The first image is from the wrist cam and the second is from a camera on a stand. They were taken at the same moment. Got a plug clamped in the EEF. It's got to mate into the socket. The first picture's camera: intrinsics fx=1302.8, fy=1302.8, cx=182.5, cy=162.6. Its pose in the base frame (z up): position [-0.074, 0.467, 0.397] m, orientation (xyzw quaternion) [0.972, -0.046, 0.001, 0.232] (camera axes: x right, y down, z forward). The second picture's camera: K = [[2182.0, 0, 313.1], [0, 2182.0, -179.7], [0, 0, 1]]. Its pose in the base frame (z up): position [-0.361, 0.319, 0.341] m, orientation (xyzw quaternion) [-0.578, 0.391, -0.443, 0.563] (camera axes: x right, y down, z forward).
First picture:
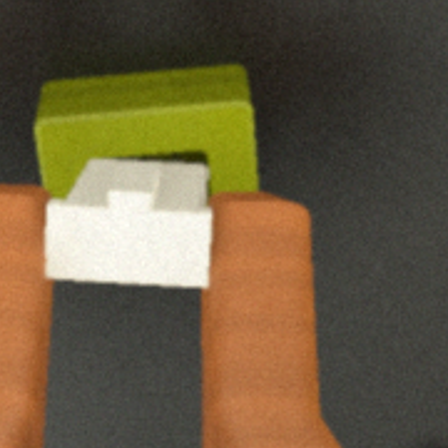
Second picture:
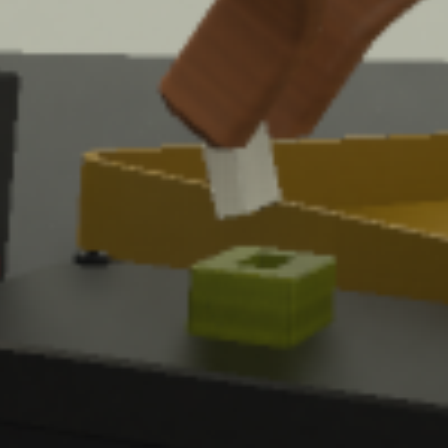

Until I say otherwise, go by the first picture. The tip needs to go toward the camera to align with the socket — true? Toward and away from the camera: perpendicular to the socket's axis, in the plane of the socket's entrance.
No
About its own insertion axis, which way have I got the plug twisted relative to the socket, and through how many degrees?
Clockwise, through 8 degrees.
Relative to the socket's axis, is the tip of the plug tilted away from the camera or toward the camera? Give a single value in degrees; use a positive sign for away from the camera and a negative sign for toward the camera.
16
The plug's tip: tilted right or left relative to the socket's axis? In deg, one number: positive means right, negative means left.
4
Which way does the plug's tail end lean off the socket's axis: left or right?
Left
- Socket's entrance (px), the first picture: [150, 181]
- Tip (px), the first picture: [147, 188]
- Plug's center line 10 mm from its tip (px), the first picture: [138, 214]
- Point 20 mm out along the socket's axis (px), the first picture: [150, 297]
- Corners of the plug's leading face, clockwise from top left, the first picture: [89, 157], [207, 164], [205, 219], [87, 212]
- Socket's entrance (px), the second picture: [265, 261]
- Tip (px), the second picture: [249, 209]
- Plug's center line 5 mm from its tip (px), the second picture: [242, 173]
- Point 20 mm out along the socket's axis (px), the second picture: [276, 112]
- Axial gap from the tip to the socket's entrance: 6.6 mm
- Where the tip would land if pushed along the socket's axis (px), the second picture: [246, 258]
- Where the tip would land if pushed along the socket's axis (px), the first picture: [147, 155]
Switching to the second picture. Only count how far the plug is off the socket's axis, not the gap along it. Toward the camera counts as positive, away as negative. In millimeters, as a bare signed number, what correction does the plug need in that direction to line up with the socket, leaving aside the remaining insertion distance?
0.9
